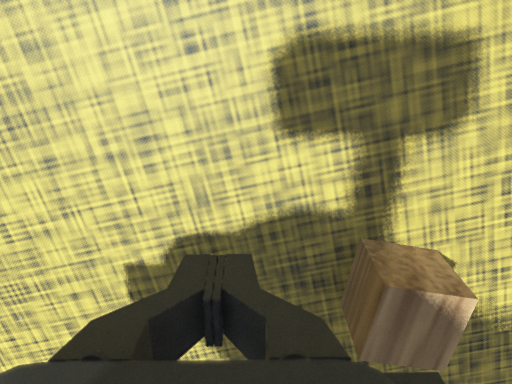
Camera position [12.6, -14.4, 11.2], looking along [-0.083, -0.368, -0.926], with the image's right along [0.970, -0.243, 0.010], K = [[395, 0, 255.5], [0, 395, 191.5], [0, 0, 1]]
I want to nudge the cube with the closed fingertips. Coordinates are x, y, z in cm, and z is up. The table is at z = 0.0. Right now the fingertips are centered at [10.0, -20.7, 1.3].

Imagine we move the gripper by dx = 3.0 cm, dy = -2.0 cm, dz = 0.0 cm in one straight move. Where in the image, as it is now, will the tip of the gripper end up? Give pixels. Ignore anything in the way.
[329, 309]

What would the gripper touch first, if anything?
The cube
